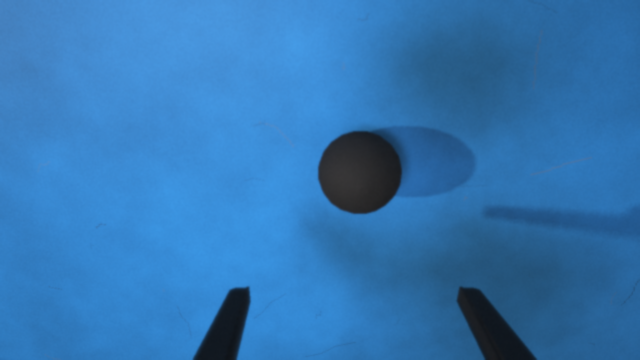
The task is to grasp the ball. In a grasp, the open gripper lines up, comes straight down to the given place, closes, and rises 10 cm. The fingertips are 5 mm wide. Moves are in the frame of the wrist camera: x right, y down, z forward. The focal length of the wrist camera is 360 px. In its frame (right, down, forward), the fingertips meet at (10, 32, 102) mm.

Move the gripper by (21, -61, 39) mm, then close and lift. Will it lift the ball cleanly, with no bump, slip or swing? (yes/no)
no

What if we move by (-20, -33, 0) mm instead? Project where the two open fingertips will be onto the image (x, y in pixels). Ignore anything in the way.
(180, 176) and (388, 176)

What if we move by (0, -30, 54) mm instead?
(274, 185) and (410, 185)

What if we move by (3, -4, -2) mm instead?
(258, 280) and (469, 279)

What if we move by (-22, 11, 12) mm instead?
(187, 316) and (373, 316)

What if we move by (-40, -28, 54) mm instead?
(181, 190) and (317, 190)

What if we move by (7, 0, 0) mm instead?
(275, 293) and (483, 293)

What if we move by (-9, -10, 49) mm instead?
(250, 231) and (391, 231)

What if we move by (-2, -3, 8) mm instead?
(248, 275) and (440, 275)
